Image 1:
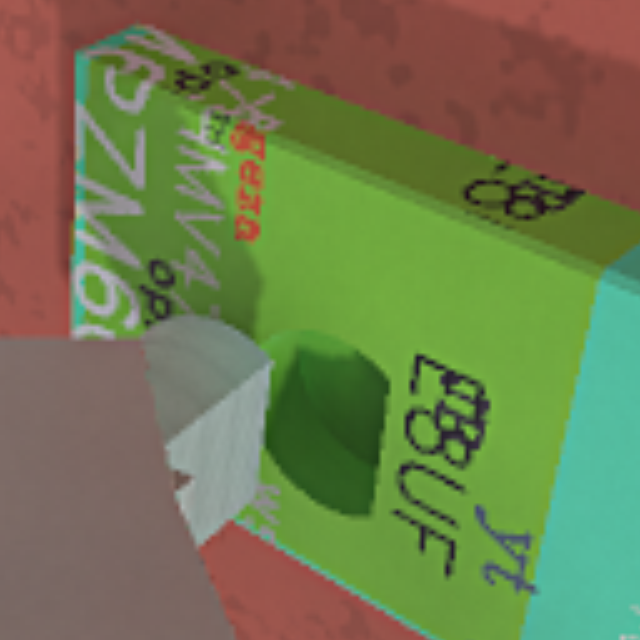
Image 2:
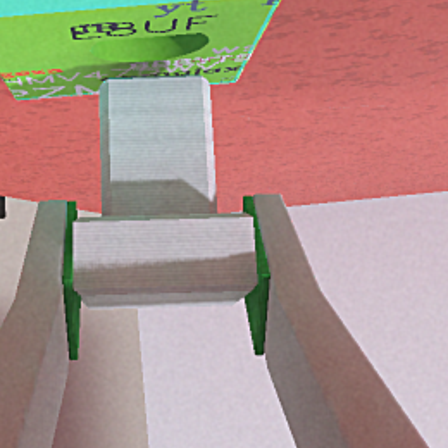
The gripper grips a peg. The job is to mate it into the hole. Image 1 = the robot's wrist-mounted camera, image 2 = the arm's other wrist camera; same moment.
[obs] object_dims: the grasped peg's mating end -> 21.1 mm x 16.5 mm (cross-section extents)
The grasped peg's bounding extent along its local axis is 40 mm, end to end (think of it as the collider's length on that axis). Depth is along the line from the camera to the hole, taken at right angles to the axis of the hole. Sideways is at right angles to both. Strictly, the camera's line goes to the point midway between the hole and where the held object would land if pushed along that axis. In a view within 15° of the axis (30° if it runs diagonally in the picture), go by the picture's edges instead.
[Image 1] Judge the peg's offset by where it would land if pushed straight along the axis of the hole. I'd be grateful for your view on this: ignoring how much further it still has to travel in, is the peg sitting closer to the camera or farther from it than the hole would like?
farther
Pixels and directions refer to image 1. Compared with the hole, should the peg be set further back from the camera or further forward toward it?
Further forward
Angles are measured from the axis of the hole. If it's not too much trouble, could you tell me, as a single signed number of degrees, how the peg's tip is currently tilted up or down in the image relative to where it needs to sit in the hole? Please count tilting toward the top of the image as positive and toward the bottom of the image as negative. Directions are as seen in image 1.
+4°
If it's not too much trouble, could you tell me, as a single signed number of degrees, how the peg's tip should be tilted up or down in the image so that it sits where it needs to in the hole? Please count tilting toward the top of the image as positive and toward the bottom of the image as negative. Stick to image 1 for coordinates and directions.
-4°
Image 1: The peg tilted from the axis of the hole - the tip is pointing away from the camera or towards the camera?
Away
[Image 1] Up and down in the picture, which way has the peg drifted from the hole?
Up
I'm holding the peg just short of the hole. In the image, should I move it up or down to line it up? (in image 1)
down
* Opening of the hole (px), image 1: (330, 425)
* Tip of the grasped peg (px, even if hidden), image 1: (216, 406)
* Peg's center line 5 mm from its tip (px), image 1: (189, 427)
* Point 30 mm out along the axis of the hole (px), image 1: (130, 568)
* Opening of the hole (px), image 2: (149, 46)
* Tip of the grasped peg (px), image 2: (154, 86)
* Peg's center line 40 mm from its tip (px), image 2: (162, 299)
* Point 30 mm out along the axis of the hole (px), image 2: (165, 213)
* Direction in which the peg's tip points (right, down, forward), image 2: [-0.02, -0.95, 0.30]
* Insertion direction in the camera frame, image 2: [-0.08, -0.98, 0.18]
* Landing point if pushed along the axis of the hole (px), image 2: (151, 61)
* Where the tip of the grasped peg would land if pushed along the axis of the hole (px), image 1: (246, 385)
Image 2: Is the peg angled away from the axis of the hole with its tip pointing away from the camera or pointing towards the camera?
Away
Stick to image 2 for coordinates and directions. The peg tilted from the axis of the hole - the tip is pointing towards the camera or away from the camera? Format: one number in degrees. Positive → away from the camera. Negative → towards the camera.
7
